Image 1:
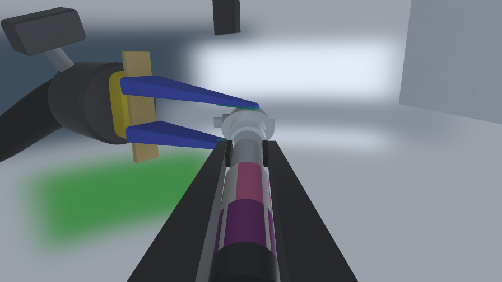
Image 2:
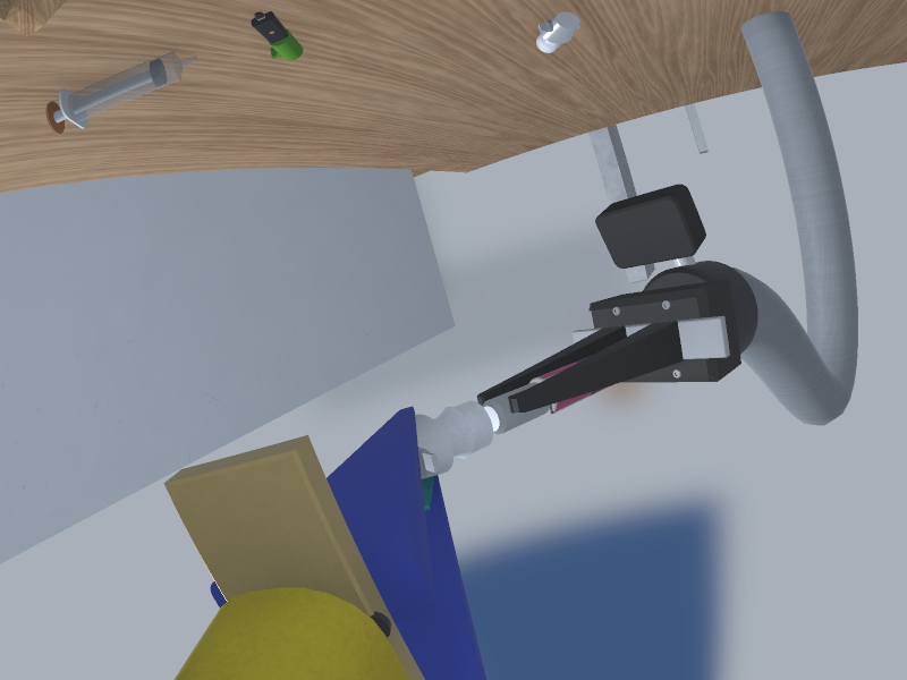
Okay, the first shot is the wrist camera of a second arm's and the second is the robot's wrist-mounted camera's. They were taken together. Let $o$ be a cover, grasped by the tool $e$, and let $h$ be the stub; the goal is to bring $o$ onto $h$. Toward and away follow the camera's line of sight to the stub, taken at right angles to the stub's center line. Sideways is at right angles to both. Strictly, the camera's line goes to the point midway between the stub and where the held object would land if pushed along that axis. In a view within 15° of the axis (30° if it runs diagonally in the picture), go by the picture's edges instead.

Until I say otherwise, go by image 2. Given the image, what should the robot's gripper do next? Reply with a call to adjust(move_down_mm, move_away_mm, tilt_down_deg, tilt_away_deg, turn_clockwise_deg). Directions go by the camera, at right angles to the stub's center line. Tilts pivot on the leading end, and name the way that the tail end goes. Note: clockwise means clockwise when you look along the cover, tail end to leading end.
adjust(0.1, 0.1, 0, 0, 0)
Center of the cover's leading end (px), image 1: (247, 144)
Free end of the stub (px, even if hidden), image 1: (247, 150)
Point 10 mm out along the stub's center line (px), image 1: (247, 142)
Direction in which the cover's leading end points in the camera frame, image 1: [0.00, 0.38, -0.92]
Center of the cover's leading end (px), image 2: (477, 424)
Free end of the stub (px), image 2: (490, 418)
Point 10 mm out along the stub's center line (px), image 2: (471, 426)
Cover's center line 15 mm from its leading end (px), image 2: (446, 436)
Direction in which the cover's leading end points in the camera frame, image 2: [0.79, -0.22, 0.58]
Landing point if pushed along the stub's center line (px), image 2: (490, 418)
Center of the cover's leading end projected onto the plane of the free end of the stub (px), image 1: (247, 150)
